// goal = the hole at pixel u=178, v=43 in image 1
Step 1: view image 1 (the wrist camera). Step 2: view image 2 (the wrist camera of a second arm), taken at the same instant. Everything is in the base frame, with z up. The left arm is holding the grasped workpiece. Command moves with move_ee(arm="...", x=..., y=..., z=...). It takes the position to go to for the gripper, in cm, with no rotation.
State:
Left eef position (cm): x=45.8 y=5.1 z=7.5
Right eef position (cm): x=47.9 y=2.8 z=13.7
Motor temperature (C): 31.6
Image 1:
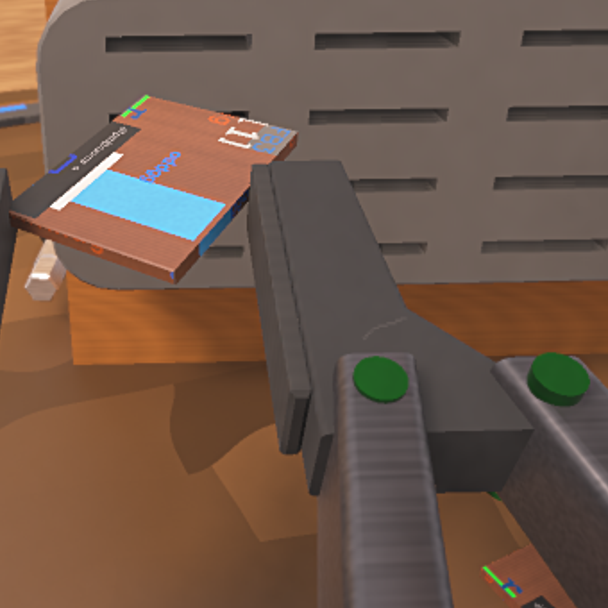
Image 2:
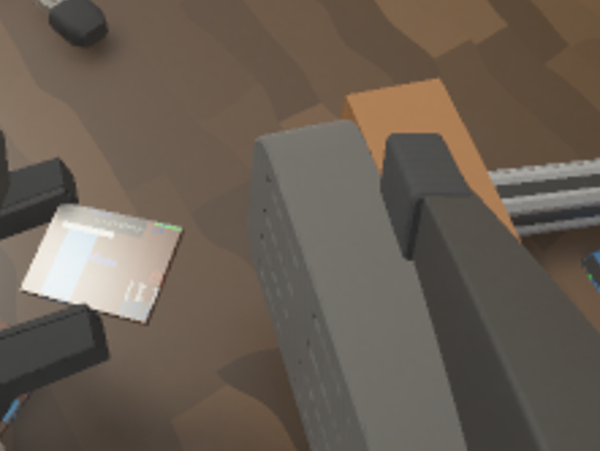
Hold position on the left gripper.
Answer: move_ee(arm="left", x=45.8, y=5.1, z=7.5)
